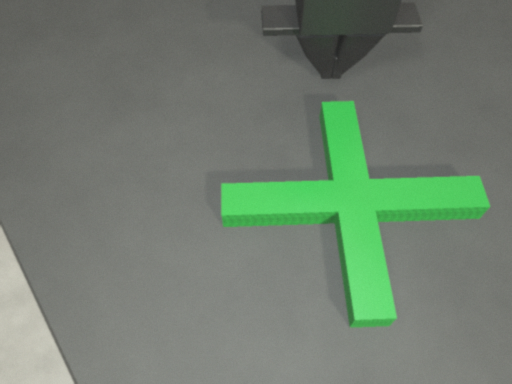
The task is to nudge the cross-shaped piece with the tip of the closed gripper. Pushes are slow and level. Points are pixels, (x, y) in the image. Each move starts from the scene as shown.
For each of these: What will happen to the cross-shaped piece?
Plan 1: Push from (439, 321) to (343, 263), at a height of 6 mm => It slides, and turns clockwise by about 25° (seen from above).
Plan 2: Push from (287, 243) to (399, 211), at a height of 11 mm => It slides, and turns counterclockwise by about 25° (seen from above).
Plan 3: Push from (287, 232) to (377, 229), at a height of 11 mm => It slides, and turns counterclockwise by about 20° (seen from above).
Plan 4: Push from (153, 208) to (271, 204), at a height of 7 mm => It slides along with almost no turn.
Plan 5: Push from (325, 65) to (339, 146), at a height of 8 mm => It slides along with almost no turn.
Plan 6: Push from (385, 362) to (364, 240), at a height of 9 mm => It slides along with almost no turn.
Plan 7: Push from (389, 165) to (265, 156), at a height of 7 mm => It slides, and turns counterclockwise by about 45° (seen from above).
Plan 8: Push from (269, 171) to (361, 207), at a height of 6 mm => It slides along with almost no turn.
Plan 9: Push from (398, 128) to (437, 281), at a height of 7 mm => It slides, and turns clockwise by about 45° (seen from above).
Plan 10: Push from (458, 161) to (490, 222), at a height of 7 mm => It slides, and turns clockwise by about 20° (seen from above).
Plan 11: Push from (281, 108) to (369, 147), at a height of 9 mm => It slides, and turns clockwise by about 25° (seen from above).
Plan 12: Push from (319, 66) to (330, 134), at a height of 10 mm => It slides along with almost no turn.
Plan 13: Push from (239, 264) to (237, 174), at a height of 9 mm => It slides, and turns clockwise by about 25° (seen from above).
